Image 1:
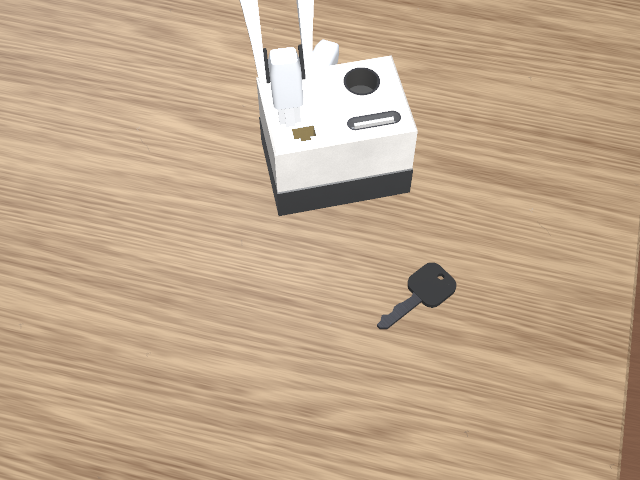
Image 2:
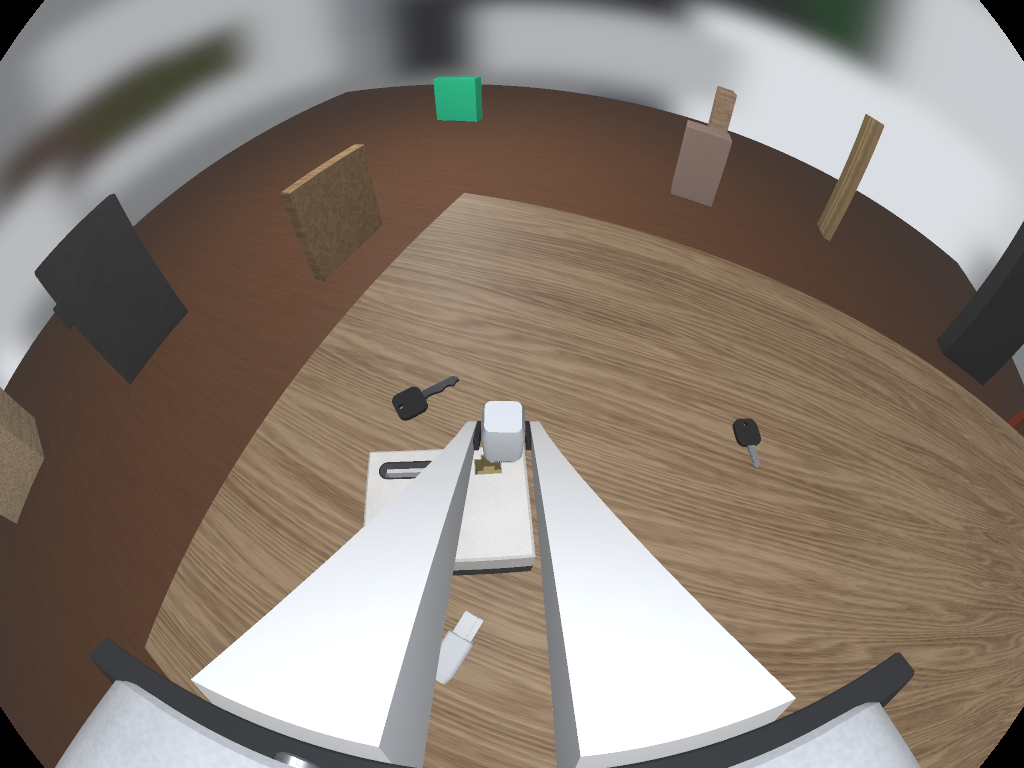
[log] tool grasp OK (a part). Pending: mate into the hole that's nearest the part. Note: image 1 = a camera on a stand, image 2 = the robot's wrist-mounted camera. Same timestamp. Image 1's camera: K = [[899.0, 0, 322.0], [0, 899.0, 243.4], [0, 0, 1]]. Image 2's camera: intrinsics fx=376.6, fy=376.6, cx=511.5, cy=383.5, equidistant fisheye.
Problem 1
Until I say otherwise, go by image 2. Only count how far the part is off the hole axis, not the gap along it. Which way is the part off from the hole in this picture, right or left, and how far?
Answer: Right, 7.5 mm
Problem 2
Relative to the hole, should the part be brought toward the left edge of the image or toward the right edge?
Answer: It should be brought toward the left edge.
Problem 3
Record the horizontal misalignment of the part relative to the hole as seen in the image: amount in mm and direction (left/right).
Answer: 7.5 mm right
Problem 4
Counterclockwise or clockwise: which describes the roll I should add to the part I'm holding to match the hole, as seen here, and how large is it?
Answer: Counterclockwise, 5°.
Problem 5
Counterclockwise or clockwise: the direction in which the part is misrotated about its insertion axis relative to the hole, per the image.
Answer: clockwise
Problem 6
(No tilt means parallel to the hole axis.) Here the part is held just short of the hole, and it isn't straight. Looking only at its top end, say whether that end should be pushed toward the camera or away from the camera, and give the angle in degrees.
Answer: Away from the camera, 6°
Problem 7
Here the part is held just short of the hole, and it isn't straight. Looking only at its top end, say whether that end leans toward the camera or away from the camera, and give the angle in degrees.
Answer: Toward the camera, 6°
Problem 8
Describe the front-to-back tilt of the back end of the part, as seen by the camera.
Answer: Leaning toward the camera
